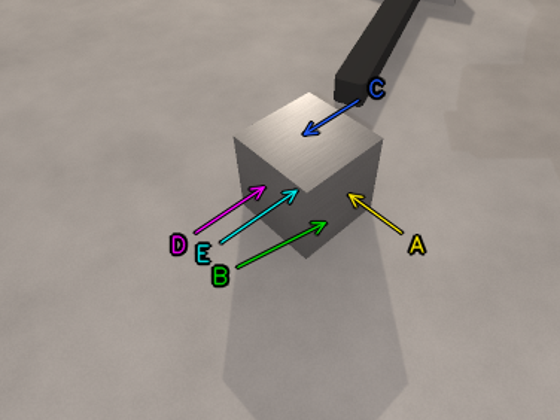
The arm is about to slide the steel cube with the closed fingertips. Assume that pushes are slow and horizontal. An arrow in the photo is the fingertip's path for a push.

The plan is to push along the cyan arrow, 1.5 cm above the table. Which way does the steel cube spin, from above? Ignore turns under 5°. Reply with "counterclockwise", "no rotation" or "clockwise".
no rotation
